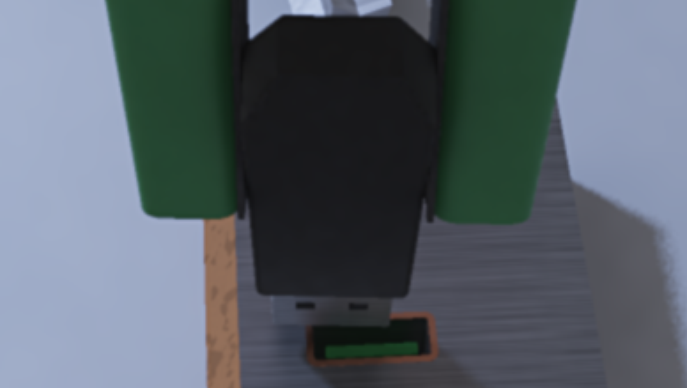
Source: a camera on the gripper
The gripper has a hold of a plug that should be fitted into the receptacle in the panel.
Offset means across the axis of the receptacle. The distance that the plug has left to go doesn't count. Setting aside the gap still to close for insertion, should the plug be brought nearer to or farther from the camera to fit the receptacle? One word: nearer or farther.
nearer
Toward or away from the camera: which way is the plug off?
Away from the camera
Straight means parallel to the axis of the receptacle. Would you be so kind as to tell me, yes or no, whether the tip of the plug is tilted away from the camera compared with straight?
Yes
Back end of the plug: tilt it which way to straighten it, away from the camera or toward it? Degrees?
Away from the camera, 12°
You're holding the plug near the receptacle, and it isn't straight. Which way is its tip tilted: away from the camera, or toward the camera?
away
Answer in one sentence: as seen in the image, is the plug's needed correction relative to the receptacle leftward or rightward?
Its needed correction is rightward.
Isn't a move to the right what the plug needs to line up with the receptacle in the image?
Yes
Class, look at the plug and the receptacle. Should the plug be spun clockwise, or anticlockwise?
anticlockwise
